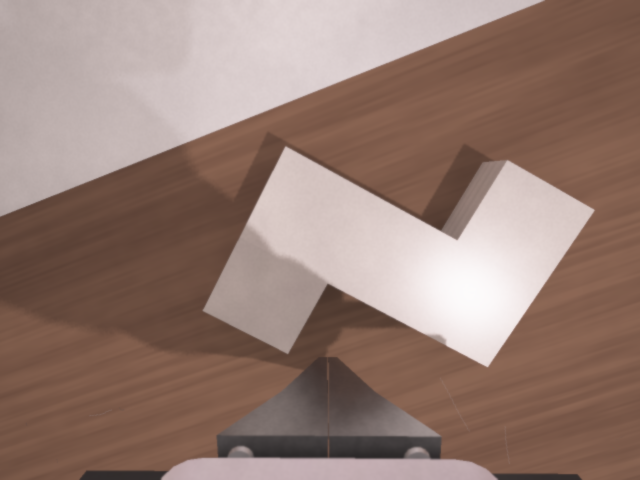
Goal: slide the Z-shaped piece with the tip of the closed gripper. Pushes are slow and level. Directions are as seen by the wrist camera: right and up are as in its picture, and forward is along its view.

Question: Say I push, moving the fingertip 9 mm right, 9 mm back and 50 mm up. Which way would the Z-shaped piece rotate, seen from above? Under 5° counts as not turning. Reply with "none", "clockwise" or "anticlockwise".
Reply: clockwise
